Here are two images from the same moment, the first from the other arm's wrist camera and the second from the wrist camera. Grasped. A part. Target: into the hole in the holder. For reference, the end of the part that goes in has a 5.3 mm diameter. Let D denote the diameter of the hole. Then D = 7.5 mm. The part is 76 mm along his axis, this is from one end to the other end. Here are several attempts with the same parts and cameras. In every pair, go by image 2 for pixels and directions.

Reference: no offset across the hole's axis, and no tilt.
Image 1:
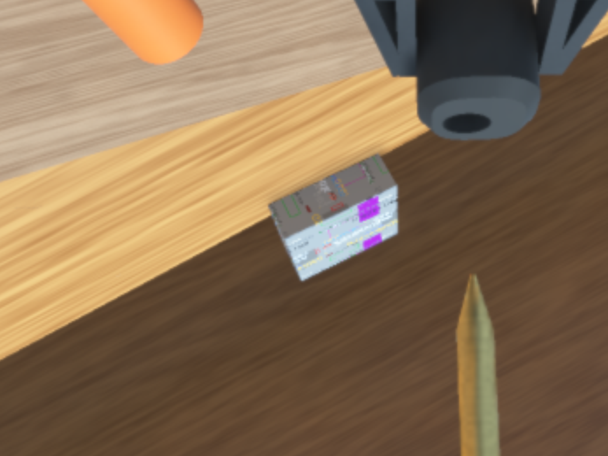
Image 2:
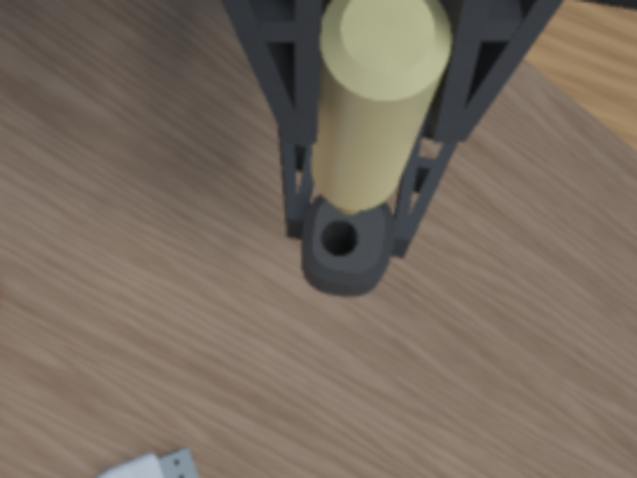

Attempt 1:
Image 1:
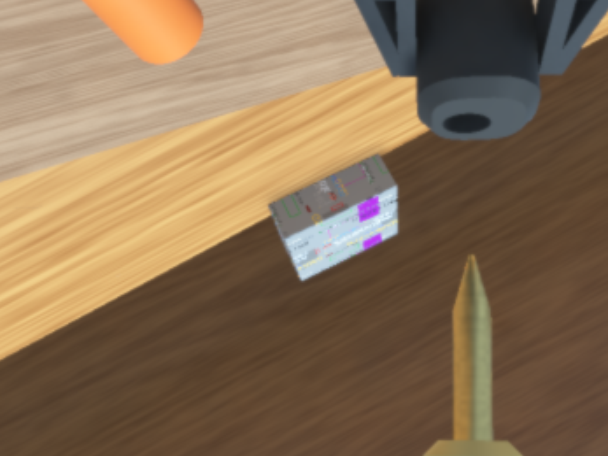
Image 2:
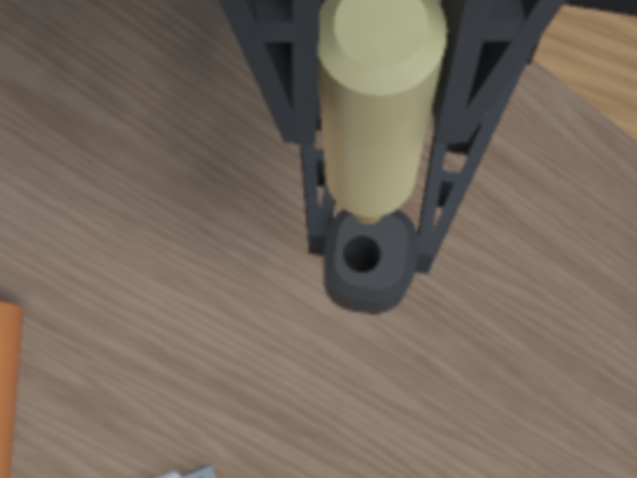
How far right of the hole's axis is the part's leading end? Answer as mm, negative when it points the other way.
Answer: 0.1
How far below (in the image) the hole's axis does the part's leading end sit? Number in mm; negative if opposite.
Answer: -1.5
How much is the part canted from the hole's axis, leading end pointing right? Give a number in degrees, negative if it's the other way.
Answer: 2
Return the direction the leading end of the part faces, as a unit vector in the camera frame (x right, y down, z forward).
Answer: [0.06, 0.15, 0.99]

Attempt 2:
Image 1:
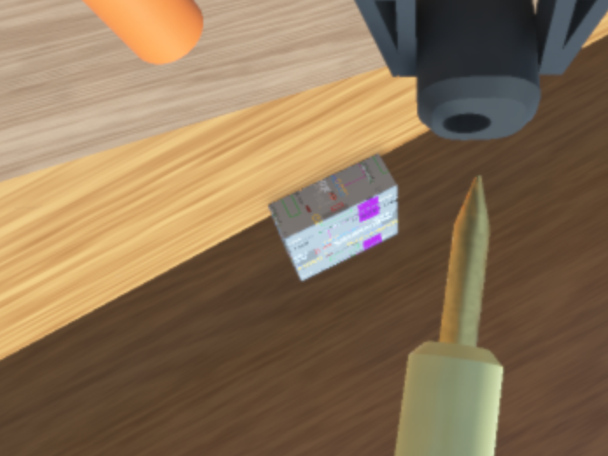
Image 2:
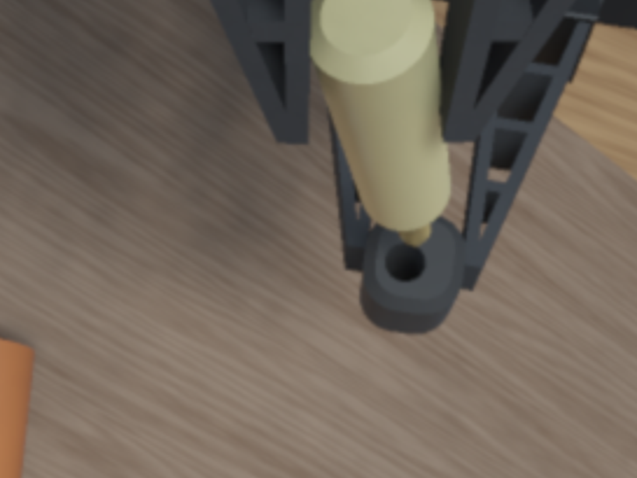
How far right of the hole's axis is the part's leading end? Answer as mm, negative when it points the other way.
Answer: 1.3
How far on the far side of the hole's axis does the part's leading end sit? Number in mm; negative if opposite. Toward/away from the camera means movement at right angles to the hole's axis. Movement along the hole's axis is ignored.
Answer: 1.0
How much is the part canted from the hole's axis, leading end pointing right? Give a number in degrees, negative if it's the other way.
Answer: 9
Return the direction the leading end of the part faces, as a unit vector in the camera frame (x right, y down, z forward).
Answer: [0.19, 0.22, 0.96]

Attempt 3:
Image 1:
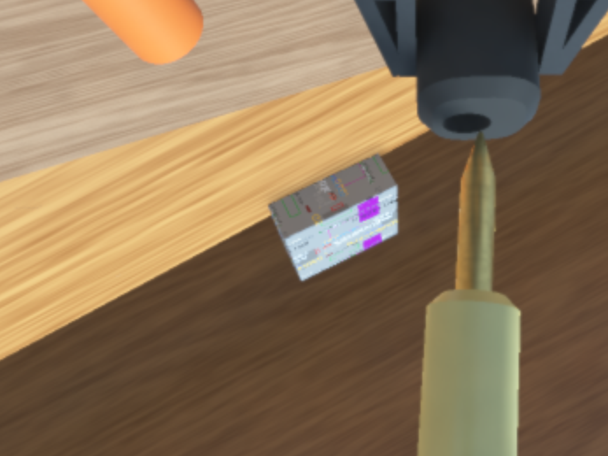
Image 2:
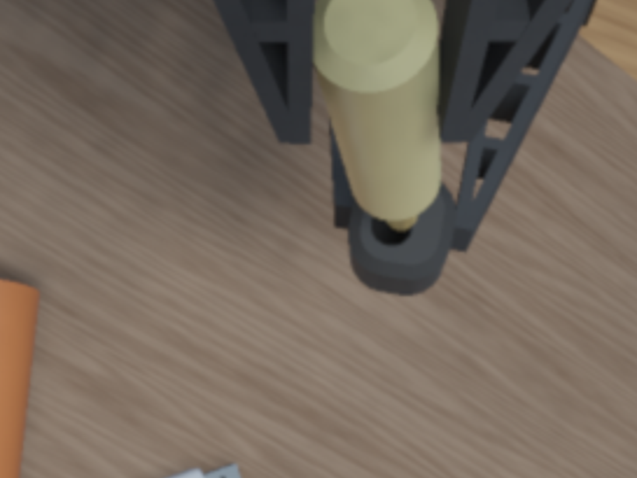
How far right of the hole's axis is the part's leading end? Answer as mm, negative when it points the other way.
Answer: 2.0
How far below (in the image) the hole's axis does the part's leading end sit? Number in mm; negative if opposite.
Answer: 0.7
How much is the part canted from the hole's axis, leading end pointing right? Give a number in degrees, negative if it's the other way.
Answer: 5
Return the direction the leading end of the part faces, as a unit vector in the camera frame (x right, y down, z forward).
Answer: [0.16, 0.17, 0.97]

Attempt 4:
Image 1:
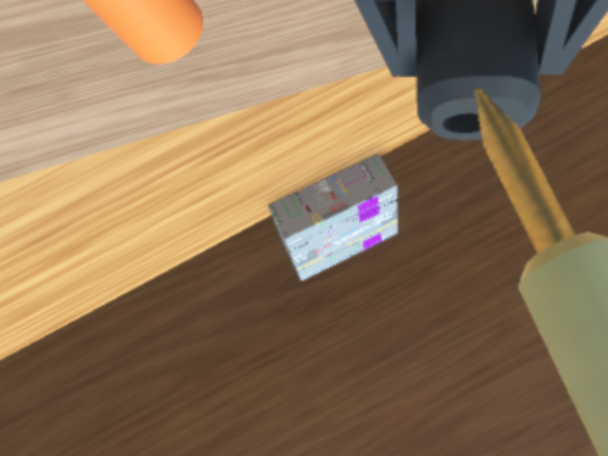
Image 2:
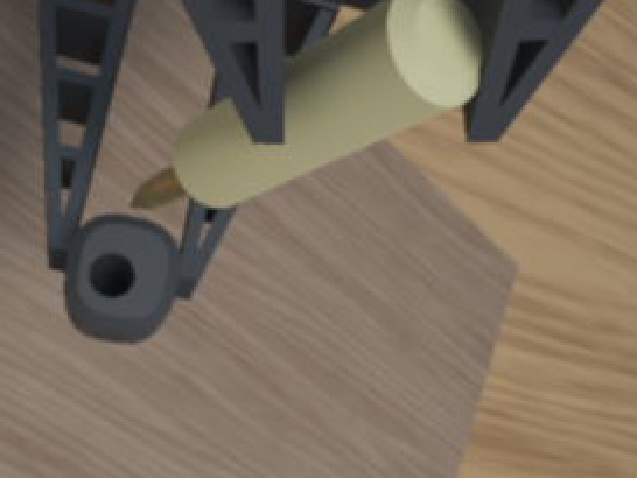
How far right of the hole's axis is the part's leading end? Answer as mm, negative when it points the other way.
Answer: 3.0
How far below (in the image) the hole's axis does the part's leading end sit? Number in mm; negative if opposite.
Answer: -11.7
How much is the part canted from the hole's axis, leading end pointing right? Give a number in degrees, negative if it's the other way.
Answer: -22
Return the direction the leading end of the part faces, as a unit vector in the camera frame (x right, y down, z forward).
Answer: [-0.56, 0.12, 0.82]
